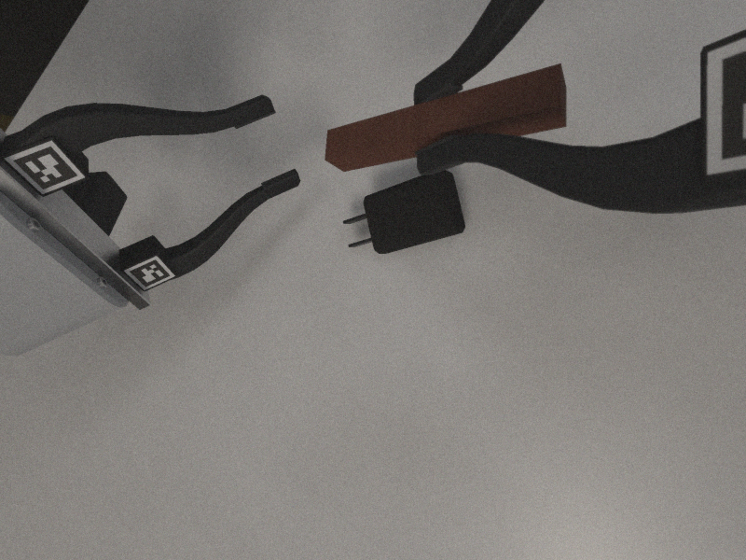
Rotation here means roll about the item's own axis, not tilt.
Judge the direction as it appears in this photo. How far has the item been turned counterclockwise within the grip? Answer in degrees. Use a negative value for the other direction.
-14
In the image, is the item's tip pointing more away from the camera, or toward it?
Away
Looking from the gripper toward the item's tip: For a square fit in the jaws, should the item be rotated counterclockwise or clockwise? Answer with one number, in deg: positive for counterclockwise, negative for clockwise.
14
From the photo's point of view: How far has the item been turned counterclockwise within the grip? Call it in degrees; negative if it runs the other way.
-14
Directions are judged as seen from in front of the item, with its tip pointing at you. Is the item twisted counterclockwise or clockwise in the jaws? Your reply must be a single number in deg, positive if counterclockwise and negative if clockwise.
14
